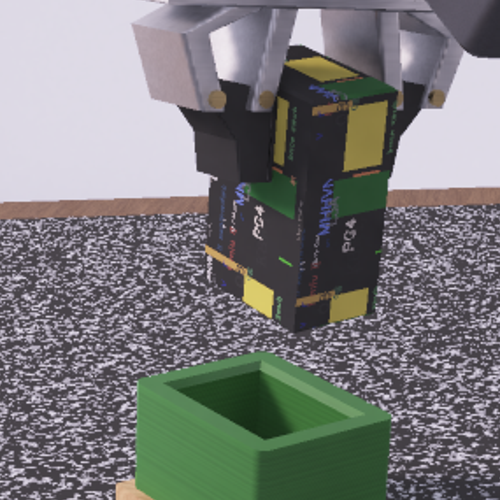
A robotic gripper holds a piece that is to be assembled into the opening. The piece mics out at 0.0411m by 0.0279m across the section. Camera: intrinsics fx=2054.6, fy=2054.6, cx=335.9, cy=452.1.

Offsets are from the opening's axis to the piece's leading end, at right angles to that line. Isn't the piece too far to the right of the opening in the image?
Yes

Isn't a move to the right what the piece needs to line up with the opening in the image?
No

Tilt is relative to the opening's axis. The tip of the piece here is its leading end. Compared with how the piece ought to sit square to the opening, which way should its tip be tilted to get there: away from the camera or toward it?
Toward it

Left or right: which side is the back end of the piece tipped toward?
Right

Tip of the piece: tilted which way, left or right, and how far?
2° to the left
